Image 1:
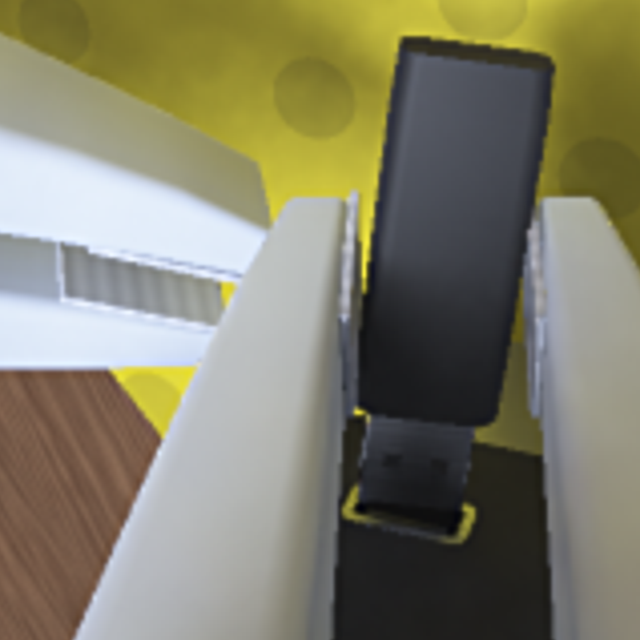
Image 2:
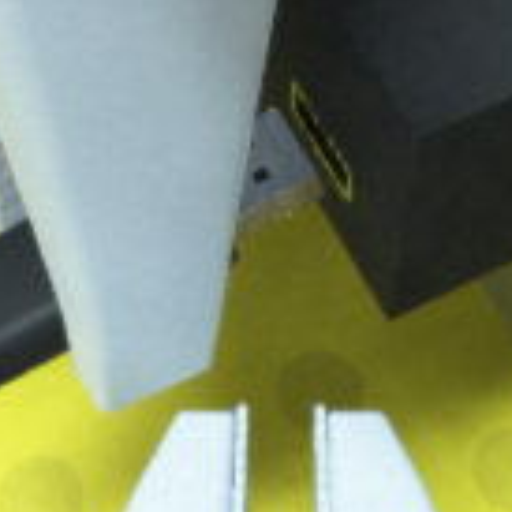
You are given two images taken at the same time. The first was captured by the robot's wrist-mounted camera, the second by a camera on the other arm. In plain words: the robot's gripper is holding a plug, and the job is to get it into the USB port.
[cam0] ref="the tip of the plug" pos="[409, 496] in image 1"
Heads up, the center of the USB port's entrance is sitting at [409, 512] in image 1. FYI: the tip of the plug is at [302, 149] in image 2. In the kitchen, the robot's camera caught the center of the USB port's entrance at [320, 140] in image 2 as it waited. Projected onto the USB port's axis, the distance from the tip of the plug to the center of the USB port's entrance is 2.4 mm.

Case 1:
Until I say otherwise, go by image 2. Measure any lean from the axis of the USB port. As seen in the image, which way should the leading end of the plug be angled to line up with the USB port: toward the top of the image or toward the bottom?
bottom
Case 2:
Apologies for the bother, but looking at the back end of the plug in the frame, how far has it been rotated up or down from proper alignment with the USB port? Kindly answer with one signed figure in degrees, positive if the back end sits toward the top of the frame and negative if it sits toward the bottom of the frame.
-3°
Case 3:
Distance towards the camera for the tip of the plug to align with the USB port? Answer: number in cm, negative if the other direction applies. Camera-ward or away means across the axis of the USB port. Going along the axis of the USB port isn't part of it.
0.0
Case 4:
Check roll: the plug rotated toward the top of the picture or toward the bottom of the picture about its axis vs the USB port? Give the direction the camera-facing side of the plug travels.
Up
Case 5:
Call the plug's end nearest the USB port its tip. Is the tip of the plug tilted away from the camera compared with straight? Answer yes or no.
no
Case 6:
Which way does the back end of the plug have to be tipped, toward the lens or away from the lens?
Toward the lens
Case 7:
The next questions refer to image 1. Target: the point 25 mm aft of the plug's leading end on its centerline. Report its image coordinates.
[439, 299]
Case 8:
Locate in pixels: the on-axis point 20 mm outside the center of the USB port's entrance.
[418, 372]
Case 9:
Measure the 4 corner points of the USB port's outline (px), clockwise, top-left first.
[364, 487], [467, 511], [455, 538], [350, 513]
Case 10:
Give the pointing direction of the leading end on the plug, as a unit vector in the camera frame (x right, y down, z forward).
[-0.14, 0.94, 0.32]
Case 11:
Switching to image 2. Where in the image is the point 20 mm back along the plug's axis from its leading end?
[146, 230]
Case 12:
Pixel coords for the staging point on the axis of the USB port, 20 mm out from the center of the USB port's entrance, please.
[162, 213]
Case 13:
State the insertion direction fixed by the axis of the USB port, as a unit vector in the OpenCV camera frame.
[0.89, -0.44, 0.15]
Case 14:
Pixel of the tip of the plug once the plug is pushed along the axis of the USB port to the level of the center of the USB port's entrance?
[321, 141]
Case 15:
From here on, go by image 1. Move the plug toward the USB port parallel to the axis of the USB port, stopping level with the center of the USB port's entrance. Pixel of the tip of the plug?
[408, 512]
